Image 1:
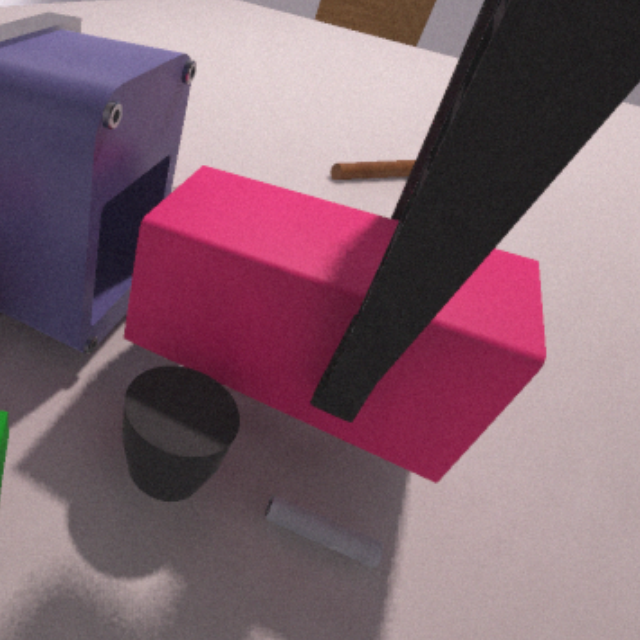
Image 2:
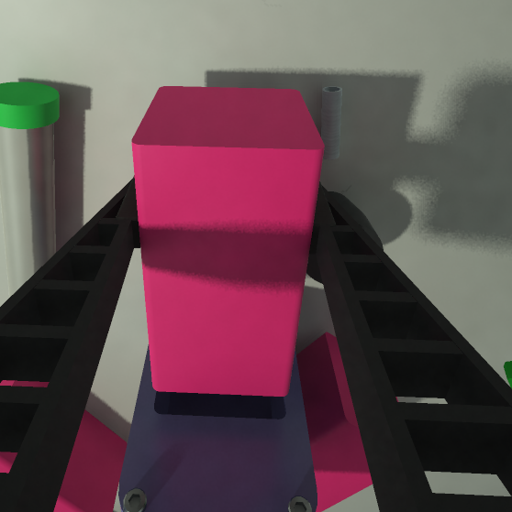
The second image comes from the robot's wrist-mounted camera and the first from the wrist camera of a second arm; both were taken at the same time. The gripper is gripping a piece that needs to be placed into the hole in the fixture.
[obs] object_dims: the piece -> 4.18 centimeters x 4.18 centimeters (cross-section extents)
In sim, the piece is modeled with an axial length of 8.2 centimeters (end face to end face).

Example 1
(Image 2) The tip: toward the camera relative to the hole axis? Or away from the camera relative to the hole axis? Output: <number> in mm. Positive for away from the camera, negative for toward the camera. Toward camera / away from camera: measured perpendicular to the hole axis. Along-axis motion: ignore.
-0.1
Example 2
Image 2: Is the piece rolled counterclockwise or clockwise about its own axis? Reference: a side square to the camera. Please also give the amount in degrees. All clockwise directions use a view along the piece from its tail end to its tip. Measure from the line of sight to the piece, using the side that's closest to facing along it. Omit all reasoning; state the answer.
0.0°
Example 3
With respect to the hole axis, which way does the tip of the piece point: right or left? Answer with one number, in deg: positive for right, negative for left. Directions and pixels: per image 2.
0.0
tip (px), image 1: (164,252)
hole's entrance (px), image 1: (131,240)
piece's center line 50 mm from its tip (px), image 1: (340,317)
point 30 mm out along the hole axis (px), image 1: (224,275)
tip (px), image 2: (221,335)
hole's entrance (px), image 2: (221,357)
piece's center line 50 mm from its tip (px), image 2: (225,216)
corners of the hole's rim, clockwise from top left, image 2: (170,309), (274,312), (287,419), (152,413)
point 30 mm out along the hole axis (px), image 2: (223,295)
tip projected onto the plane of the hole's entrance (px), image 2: (221,357)
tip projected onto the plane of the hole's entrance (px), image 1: (131,240)
